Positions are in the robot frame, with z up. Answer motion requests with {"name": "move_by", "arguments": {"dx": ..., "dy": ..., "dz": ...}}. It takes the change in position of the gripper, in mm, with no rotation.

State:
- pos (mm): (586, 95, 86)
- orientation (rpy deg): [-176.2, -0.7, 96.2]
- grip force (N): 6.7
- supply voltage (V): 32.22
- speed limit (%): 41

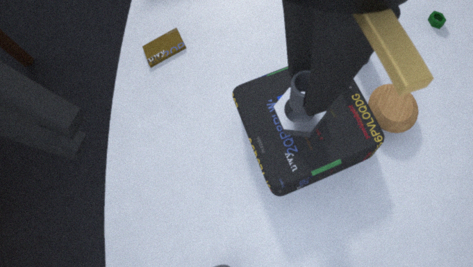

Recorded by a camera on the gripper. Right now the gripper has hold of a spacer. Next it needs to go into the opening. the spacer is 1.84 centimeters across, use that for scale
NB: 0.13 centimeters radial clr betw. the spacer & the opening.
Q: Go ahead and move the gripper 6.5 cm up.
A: {"name": "move_by", "arguments": {"dx": 0, "dy": 0, "dz": 65}}
